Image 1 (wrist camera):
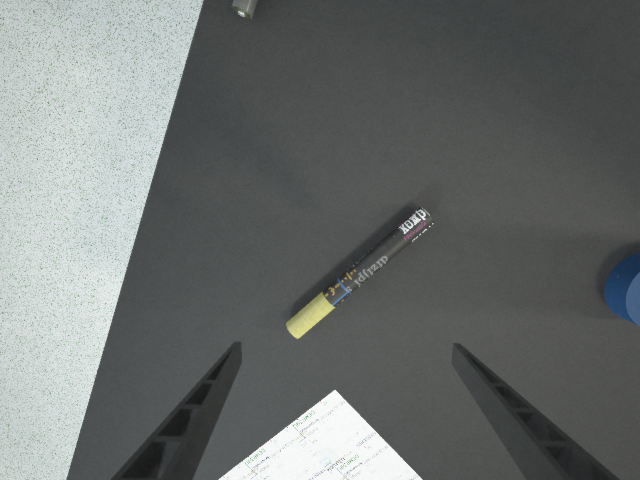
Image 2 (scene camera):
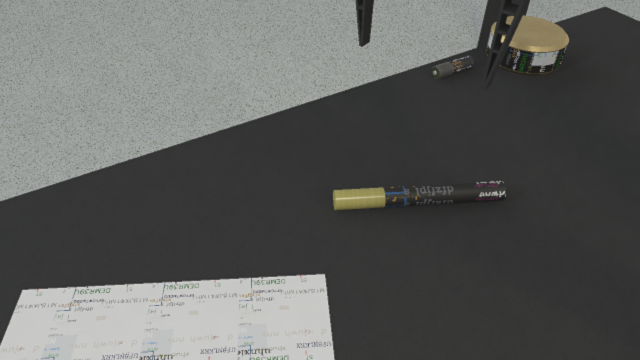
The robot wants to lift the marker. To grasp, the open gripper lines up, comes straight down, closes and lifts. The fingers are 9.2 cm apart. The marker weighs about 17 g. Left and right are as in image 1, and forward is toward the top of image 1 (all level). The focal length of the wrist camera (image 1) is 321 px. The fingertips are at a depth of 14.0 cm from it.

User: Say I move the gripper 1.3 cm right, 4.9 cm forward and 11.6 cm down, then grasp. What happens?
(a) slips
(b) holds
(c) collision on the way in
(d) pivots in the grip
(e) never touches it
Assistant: c

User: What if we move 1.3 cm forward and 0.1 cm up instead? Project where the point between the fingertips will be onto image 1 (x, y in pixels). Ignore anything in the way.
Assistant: (347, 325)

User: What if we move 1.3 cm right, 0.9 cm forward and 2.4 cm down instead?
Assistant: (368, 311)

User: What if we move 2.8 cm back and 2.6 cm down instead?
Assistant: (342, 374)

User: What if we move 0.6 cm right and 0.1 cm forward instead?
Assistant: (360, 349)
